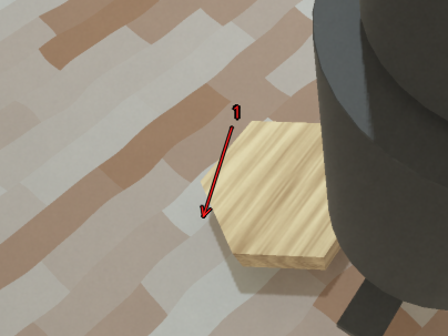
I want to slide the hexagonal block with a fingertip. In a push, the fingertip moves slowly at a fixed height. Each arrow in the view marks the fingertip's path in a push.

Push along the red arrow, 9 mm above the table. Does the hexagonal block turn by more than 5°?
Yes.
